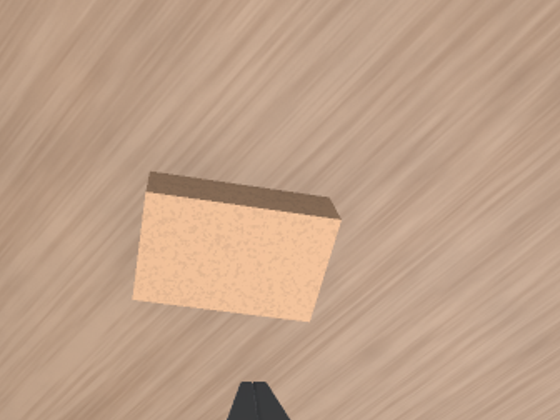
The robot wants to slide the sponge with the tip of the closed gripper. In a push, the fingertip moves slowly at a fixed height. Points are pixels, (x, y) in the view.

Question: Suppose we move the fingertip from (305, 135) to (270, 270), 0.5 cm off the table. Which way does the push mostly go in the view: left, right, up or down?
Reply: down

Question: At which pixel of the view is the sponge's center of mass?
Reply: (231, 248)

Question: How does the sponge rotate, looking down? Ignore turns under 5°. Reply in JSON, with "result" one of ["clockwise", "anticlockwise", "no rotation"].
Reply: {"result": "clockwise"}
